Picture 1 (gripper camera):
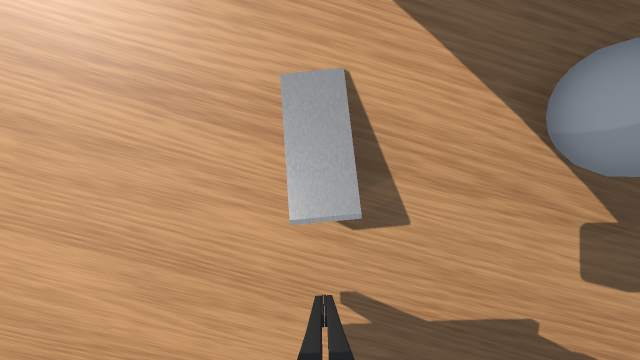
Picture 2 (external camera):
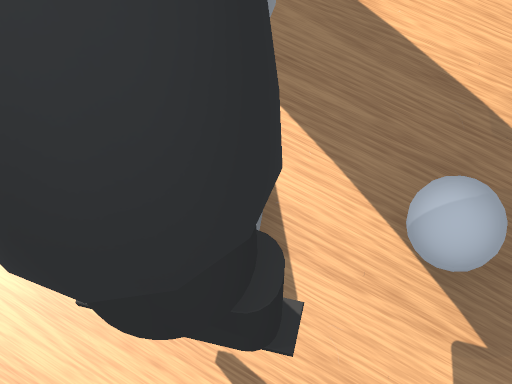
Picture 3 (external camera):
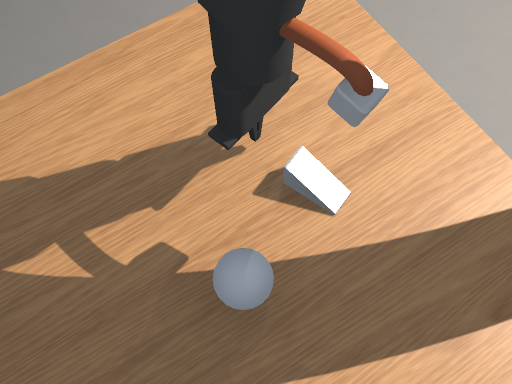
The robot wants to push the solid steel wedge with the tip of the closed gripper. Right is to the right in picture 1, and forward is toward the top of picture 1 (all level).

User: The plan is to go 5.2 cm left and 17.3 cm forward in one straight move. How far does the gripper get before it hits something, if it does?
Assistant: About 4.2 cm
